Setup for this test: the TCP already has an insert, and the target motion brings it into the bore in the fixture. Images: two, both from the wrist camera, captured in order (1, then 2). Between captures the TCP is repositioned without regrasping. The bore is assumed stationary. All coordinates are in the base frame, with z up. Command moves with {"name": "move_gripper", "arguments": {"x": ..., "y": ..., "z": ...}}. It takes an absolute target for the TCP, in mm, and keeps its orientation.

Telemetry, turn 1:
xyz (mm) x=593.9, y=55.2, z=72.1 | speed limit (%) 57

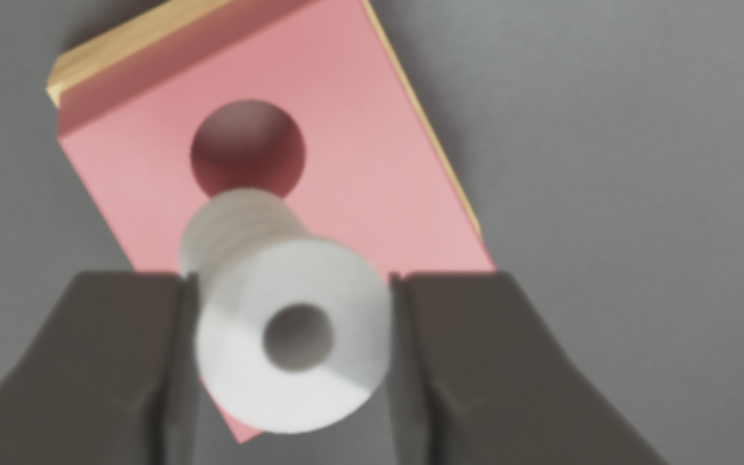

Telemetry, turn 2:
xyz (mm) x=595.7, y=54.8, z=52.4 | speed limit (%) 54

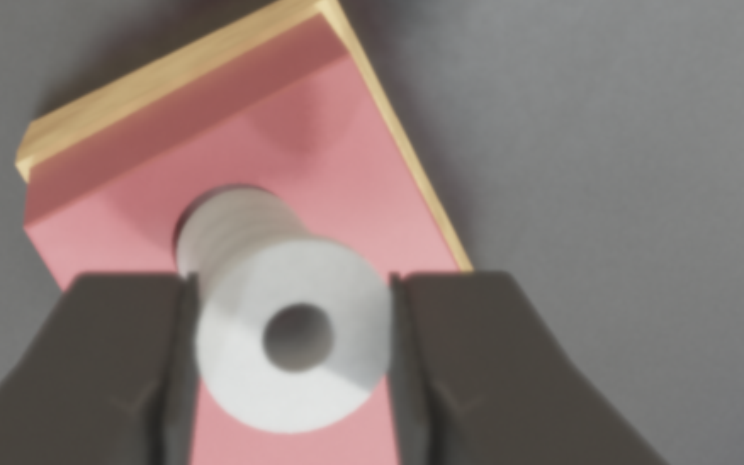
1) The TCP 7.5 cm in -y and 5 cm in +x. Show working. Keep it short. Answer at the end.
Now at x=595.7, y=54.8, z=52.4
Move by x=50.0, y=-75.0, z=0.0
x: 595.7 + 50.0 = 645.7
y: 54.8 - 75.0 = -20.2
z: 52.4 + 0.0 = 52.4
So: {"name": "move_gripper", "arguments": {"x": 645.7, "y": -20.2, "z": 52.4}}
